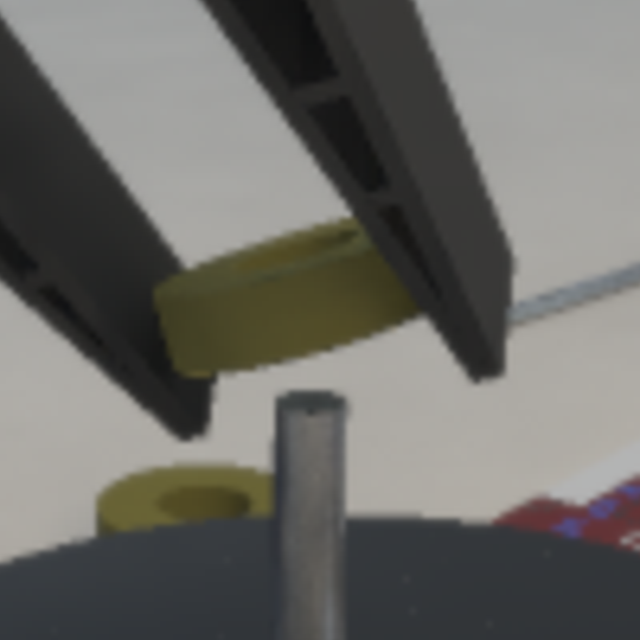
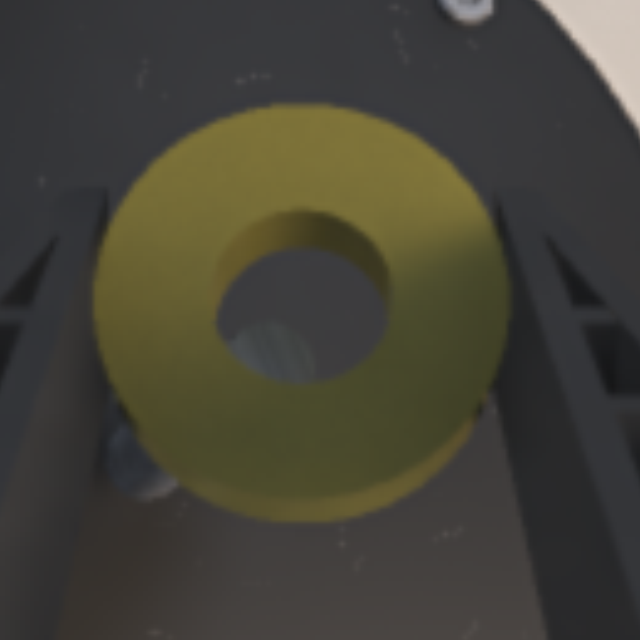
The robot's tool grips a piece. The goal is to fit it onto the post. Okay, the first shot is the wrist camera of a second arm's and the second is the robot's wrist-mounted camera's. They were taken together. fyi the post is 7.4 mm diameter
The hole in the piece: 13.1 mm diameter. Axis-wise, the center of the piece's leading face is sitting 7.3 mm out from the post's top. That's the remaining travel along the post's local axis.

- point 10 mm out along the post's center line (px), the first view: (313, 307)
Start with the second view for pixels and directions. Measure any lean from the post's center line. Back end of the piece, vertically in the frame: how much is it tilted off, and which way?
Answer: 2.6°, up
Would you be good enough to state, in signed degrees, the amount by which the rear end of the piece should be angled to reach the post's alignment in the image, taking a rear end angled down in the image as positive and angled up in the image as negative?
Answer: +2.6°
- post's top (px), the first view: (310, 401)
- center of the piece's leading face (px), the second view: (301, 329)
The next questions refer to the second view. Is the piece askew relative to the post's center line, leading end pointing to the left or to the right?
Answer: right
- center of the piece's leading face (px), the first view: (317, 329)
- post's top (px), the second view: (270, 367)
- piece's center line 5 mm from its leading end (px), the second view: (301, 309)
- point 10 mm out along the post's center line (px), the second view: (312, 337)
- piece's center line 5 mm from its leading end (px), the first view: (303, 281)
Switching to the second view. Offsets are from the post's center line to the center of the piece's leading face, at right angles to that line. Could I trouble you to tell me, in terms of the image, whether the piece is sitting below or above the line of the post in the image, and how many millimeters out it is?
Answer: Above, 1 mm
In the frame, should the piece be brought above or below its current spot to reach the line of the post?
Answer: Below
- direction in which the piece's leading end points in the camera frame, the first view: [0.29, 0.93, 0.23]
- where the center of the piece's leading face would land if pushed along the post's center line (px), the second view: (271, 352)
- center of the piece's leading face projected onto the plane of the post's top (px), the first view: (315, 398)
